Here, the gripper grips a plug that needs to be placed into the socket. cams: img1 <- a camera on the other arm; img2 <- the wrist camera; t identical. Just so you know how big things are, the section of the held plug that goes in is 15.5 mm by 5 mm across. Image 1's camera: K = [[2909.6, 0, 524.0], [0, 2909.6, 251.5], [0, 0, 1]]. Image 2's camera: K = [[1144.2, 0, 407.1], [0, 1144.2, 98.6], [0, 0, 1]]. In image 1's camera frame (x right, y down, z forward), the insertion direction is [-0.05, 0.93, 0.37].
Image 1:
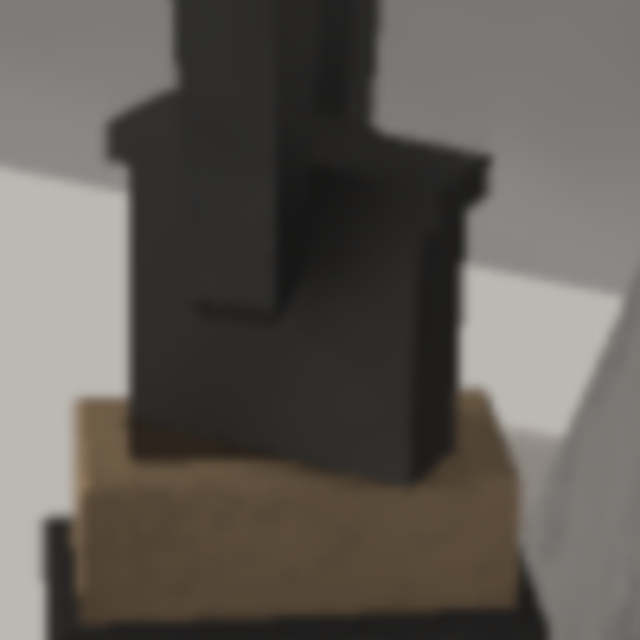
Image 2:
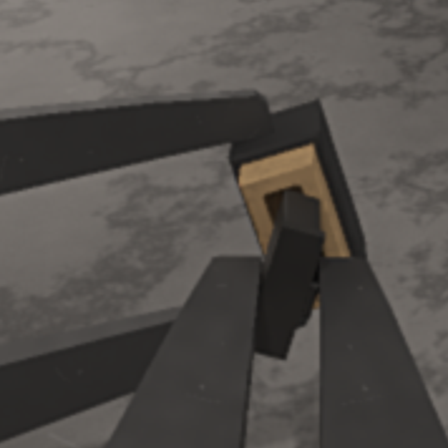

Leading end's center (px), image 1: x=290, y=436
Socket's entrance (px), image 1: x=293, y=434
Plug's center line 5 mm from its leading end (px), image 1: x=292, y=340
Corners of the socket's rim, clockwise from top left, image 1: x=124, y=414, x=447, y=406, x=464, y=454, x=130, y=464
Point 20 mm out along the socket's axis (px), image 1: x=303, y=39
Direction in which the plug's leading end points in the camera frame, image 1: [-0.05, 0.93, 0.37]
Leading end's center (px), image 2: x=286, y=245
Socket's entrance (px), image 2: x=299, y=241
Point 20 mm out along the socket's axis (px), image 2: x=297, y=308
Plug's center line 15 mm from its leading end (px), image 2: x=283, y=294
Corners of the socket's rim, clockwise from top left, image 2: x=261, y=194, x=300, y=183, x=336, y=287, x=298, y=298
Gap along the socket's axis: 0.7 mm
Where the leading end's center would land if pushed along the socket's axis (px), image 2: x=287, y=243
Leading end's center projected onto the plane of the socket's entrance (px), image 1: x=290, y=449
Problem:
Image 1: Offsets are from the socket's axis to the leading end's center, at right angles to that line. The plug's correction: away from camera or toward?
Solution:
Away from the camera.
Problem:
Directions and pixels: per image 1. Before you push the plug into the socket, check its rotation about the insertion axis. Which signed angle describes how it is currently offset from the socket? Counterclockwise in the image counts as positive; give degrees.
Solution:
-34°
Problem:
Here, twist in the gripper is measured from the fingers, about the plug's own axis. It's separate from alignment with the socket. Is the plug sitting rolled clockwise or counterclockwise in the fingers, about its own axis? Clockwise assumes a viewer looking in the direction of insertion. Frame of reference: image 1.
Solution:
Clockwise
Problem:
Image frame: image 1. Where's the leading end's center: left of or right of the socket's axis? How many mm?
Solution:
Left, 0.2 mm
